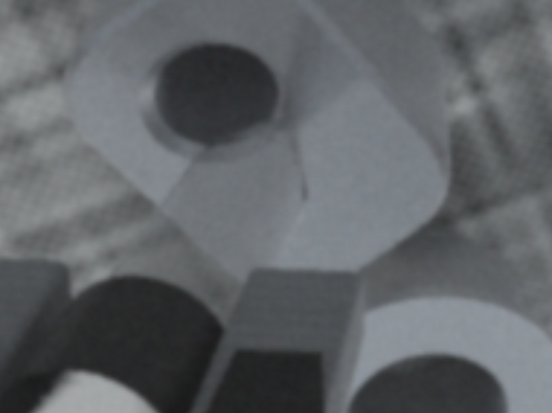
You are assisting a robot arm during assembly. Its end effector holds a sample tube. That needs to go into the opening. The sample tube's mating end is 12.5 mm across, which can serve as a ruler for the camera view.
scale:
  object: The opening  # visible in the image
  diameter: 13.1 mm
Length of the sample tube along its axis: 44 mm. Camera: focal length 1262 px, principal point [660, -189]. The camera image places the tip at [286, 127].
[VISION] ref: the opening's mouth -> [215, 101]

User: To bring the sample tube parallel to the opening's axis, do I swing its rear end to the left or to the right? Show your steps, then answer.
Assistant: Tip at [286, 127]
30 mm back along its center line: [166, 317]
If it were straight, that would be at [258, 319]
The difference has a component of 90.7 px to the left
At about 11.76 px/mm, that's 90.7 / 11.76 = 7.7 mm
Its rear end leans asin(7.7 / 30) = 15° that way, so its tip points to the right
Answer: Right

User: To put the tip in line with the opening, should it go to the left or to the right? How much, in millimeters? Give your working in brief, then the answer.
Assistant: Tip at [286, 127], opening at [215, 101]
Gap along the axis ≈ 0.6 mm
Pushed straight in, it lands at [287, 124]
Its miss has a component of 75.1 px to the right
Scale that way ≈ 9.43 px/mm
Offset = 75.1 / 9.43 = 8.0 mm
Answer: 8.0 mm left

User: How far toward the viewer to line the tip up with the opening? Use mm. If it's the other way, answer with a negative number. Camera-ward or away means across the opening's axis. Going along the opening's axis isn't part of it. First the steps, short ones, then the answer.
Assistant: Tip at [286, 127], opening at [215, 101]
Gap along the axis ≈ 0.6 mm
Pushed straight in, it lands at [287, 124]
Its miss has a component of 13.7 px away from the viewer
Scale that way ≈ 7.9 px/mm
Offset = 13.7 / 7.9 = 1.7 mm
Answer: 1.7
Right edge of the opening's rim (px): [276, 109]
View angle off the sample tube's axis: 39°
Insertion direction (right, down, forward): [-0.19, -0.34, 0.92]
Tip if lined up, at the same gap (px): [214, 104]
